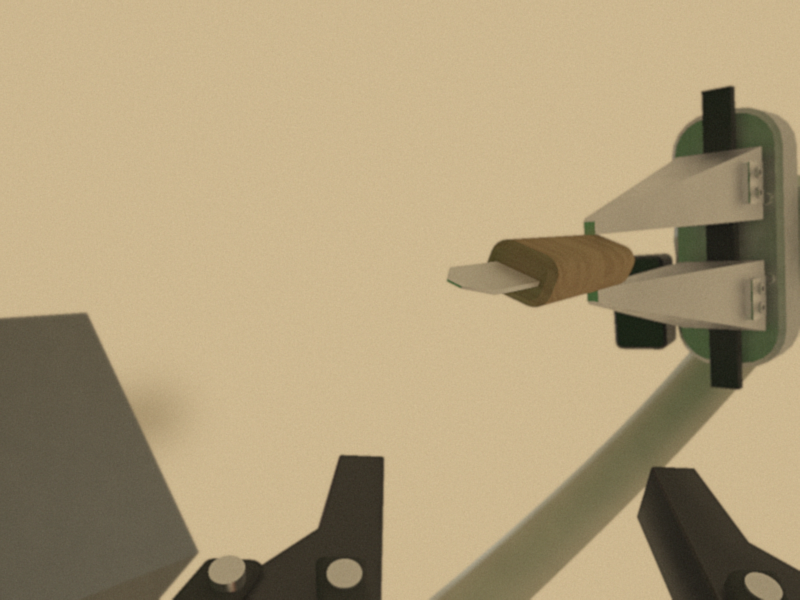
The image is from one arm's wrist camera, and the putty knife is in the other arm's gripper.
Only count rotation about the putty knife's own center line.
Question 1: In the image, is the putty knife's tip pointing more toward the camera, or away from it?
toward
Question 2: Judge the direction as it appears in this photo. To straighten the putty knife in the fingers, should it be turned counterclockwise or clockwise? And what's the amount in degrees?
counterclockwise, 26°
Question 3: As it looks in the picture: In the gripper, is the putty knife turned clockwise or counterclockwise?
clockwise
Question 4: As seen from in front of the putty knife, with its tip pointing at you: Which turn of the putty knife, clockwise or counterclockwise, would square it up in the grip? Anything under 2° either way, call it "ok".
counterclockwise
